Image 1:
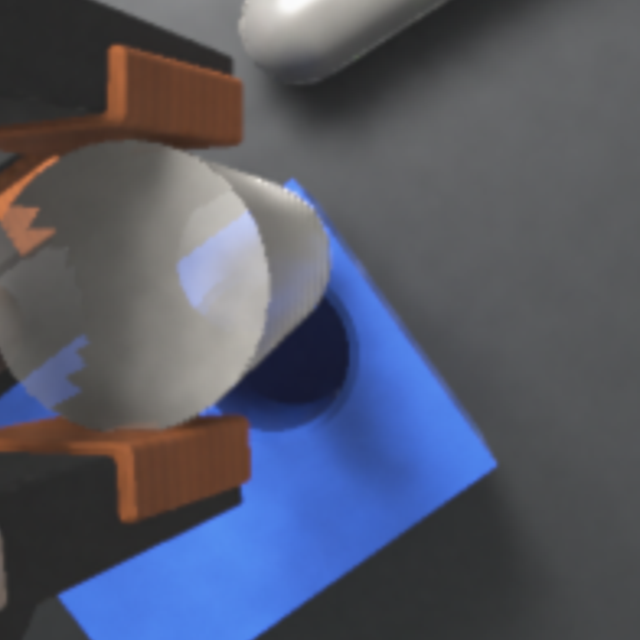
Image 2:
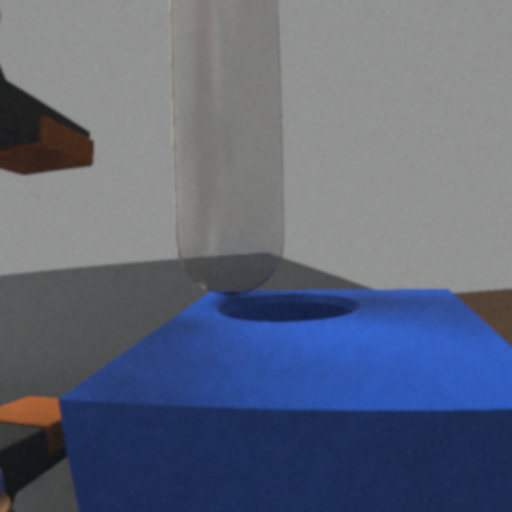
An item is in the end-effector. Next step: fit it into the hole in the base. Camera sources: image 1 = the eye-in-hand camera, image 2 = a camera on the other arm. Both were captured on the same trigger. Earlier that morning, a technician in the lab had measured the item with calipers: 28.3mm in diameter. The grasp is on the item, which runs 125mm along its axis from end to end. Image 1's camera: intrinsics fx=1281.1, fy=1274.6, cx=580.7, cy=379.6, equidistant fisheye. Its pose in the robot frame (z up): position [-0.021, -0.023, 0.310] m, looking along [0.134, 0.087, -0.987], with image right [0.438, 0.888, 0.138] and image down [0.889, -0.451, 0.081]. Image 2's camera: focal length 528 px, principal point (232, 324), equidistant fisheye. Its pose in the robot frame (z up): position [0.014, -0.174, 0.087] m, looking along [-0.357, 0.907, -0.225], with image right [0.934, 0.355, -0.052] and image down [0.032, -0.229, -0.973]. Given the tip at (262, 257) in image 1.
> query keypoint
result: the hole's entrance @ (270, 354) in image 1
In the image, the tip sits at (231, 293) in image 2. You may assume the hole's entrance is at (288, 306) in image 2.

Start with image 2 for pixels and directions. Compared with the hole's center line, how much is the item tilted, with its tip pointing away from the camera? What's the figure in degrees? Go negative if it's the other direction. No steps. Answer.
1
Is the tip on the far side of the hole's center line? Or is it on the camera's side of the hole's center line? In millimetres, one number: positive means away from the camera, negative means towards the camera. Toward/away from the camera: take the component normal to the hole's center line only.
12.4
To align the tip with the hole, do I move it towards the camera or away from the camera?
towards
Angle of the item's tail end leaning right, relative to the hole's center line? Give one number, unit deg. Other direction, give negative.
2
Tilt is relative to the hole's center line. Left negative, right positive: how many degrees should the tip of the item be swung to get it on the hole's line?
2°
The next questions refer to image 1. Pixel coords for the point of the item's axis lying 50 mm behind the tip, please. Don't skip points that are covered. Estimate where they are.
(227, 265)
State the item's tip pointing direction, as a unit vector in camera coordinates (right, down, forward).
[-0.14, -0.12, 0.98]
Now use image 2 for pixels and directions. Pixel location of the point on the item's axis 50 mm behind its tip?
(226, 102)
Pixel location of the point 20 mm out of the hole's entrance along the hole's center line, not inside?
(285, 223)
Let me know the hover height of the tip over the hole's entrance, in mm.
1.7 mm
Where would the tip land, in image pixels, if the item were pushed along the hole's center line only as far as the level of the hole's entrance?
(231, 299)
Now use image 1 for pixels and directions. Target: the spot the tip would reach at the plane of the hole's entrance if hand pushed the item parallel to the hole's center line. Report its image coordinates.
(263, 257)
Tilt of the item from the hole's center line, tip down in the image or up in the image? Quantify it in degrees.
up, 2 deg
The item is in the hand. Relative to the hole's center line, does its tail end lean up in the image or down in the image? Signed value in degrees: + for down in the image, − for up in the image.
2
